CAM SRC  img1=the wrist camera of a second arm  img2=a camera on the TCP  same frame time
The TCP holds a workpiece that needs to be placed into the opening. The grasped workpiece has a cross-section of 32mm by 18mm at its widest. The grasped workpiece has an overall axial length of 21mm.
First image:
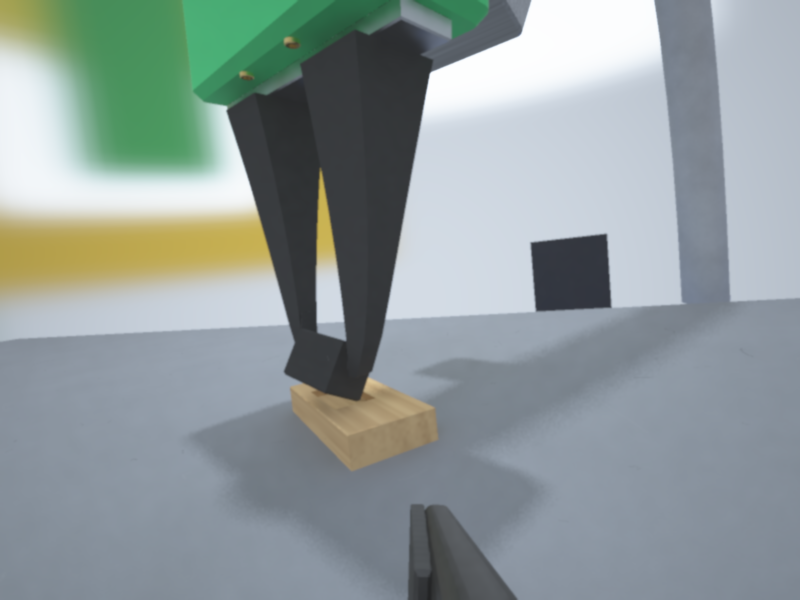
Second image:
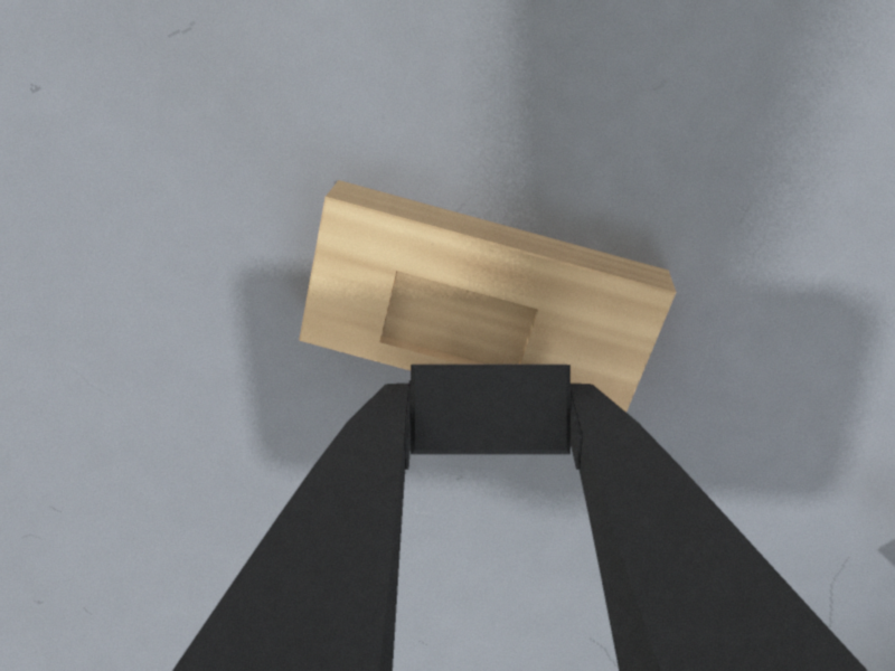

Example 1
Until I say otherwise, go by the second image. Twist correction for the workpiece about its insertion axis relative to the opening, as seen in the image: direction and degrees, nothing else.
clockwise 15.5°

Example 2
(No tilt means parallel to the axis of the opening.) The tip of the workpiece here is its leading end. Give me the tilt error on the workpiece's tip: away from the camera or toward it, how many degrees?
Away from the camera, 28.9°

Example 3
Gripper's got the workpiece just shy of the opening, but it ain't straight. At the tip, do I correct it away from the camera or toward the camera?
Toward

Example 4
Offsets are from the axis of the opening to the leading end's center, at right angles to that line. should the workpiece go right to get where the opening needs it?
no

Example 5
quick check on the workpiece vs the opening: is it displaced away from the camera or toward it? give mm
away from the camera, 14 mm

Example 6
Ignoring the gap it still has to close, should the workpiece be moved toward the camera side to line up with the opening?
Yes

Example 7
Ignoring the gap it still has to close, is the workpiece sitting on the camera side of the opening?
No

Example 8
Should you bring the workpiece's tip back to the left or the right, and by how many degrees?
The right, 1.7°

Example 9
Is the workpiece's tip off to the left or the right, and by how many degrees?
The left, 1.7°
